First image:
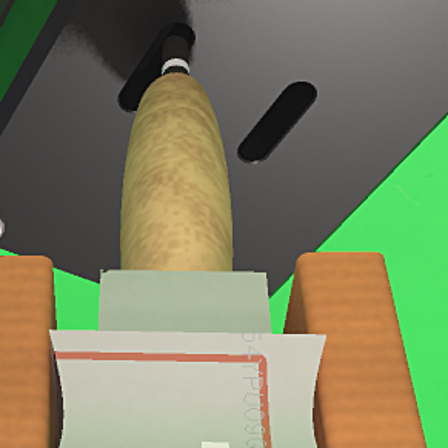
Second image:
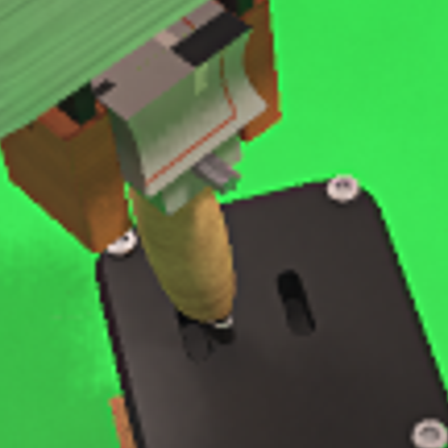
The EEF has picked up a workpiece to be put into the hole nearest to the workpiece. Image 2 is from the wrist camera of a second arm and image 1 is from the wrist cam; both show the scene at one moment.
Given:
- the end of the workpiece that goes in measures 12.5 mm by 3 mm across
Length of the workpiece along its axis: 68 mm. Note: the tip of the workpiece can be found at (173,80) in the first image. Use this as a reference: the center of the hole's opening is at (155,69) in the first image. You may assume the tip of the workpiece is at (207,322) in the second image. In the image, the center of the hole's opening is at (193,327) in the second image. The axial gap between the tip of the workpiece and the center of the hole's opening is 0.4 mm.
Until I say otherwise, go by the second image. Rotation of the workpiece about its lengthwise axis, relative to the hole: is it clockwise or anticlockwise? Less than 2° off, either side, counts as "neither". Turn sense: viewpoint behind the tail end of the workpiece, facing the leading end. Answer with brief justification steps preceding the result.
Across its leading end, its midline runs from (201,328) to (214,317)
Matched to the hole, that would run from (199,325) to (216,320)
So it's rolled about 29° anticlockwise
So: anticlockwise
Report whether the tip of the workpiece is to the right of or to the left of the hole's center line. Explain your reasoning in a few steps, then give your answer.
Leading end at (207,322), hole at (193,327)
Gap along the axis ≈ 0.4 mm
Pushed straight in, it lands at (208,324)
Its miss has a component of 15.0 px to the right
Scale that way ≈ 6.13 px/mm
Offset = 15.0 / 6.13 = 2.4 mm
So: right
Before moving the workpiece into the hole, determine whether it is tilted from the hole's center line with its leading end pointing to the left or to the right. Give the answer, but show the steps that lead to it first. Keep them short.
Leading end at (207,322)
50 mm back along its center line: (150,116)
If it were straight, that would be at (169,116)
The difference has a component of 19.4 px to the left
At about 7.14 px/mm, that's 19.4 / 7.14 = 2.7 mm
Its tail end leans asin(2.7 / 50) = 3° that way, so its leading end points to the right
So: right
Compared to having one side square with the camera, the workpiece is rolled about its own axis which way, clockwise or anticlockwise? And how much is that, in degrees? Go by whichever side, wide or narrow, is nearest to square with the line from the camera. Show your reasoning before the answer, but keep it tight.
Across its leading end, its midline runs from (201,328) to (214,317)
Square to the camera, that would run from (199,325) to (216,320)
So it's rolled about 28° anticlockwise
So: anticlockwise, 28°
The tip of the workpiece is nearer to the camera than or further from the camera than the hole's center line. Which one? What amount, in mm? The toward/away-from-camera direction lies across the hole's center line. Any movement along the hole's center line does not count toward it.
further, 0.2 mm
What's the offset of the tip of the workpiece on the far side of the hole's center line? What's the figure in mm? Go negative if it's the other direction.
0.2
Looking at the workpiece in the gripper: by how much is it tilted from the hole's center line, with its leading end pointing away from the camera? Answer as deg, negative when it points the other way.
-1
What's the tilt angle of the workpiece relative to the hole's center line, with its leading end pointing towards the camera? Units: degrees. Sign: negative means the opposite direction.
1
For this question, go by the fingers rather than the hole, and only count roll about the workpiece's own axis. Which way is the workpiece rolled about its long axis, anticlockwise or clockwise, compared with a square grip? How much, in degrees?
0°
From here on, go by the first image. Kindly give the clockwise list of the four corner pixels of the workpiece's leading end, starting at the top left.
(163,35), (188,36), (183,121), (159,120)
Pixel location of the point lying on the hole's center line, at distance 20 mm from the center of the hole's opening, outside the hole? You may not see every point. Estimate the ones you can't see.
(162,186)
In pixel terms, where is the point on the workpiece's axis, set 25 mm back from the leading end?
(175,223)
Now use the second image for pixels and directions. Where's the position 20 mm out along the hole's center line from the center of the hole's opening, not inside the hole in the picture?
(178,252)
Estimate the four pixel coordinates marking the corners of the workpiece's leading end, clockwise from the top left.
(178,308), (191,298), (237,337), (224,347)
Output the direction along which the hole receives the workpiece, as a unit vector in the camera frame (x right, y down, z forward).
[0.01, 0.50, 0.86]
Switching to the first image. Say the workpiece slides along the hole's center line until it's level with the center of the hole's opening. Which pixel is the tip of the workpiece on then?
(173,77)
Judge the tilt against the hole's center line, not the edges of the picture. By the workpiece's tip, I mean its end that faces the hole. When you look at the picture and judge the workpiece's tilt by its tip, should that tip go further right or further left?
The tip should go further left.
